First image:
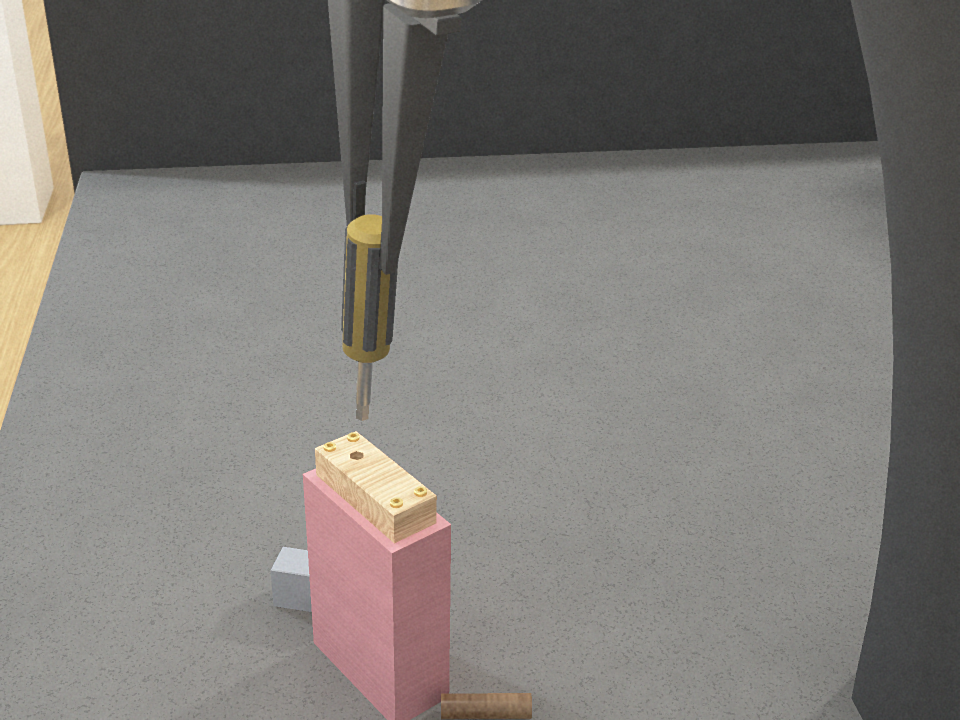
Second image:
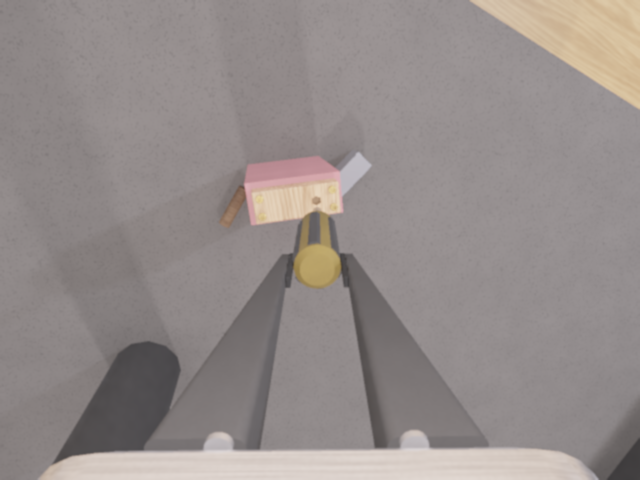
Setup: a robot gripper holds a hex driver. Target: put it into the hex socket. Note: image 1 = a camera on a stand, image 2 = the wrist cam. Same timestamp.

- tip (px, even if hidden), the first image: [362, 416]
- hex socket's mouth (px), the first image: [356, 455]
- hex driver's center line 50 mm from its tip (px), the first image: [366, 335]
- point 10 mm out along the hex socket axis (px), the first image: [356, 439]
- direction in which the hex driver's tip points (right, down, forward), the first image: [-0.10, 0.78, 0.61]
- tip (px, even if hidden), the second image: [317, 210]
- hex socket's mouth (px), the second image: [316, 200]
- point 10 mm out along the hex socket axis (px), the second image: [318, 203]
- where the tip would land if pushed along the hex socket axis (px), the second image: [312, 203]
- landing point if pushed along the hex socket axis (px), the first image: [363, 457]
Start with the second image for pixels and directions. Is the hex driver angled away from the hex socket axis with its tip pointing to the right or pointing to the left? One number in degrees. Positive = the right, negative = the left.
8
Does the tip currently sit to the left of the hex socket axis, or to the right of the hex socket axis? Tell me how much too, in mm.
left, 2.9 mm
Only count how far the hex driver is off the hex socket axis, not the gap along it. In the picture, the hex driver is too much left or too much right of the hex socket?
Too much left
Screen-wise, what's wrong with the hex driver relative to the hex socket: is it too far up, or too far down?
It's too far down on the screen.
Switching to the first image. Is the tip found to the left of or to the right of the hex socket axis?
right
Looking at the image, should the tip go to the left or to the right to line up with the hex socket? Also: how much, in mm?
left, 3.3 mm
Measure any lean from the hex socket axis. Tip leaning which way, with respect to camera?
Away from the camera.
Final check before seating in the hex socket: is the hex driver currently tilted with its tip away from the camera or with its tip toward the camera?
It is tilted with its tip 7° away from the camera.
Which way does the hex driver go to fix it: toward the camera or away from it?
Away from the camera, 1.6 mm.
